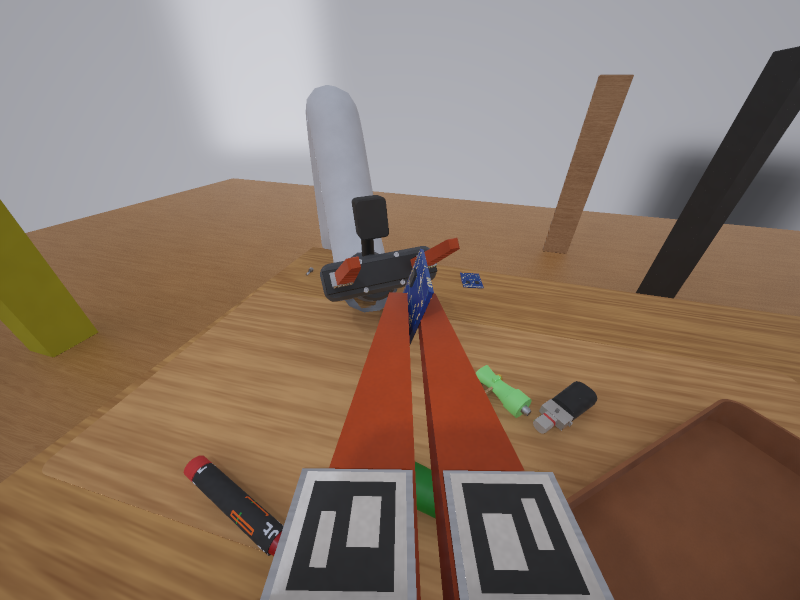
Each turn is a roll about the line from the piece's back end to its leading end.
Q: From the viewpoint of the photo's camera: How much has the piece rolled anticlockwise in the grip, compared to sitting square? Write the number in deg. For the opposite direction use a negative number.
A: -18.8
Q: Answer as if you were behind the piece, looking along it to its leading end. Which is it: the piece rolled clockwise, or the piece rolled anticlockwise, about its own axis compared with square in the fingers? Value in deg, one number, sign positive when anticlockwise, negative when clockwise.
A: -18.8
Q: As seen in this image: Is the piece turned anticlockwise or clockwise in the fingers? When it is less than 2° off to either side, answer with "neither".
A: Clockwise
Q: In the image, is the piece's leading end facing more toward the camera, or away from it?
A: Away
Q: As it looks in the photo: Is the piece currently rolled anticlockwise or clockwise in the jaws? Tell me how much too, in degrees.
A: Clockwise, 18.8°
